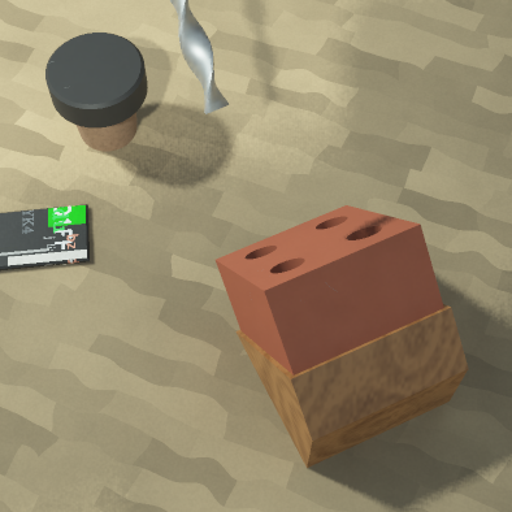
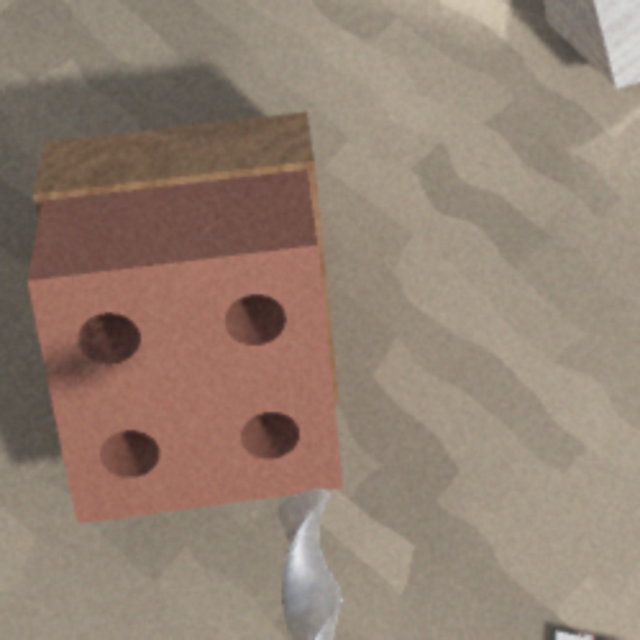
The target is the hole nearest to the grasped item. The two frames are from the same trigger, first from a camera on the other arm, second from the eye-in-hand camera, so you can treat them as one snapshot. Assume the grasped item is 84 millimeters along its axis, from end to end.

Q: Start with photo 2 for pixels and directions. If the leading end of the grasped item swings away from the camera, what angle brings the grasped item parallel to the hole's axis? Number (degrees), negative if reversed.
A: 0

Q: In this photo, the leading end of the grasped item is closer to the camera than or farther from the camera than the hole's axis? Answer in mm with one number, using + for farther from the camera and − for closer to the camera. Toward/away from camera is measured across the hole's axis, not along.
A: -2

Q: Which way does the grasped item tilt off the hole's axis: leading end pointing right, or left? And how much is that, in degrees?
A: 0°
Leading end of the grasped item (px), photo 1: (217, 109)
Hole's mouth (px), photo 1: (287, 265)
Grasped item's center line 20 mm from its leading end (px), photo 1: (187, 22)
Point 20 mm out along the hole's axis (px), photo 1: (261, 190)
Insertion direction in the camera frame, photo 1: [0.33, 0.90, 0.30]
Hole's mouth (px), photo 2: (255, 320)
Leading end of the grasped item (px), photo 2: (303, 502)
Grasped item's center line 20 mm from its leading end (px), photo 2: (315, 631)
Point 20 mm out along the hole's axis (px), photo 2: (260, 406)
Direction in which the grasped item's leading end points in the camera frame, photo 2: [-0.11, -0.40, 0.91]
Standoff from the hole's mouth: 42 mm
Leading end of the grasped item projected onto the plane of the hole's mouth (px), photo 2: (284, 304)
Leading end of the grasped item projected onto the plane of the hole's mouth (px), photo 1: (273, 274)

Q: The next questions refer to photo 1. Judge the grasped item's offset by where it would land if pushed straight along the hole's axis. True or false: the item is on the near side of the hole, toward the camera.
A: True

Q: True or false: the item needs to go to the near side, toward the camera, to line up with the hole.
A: False
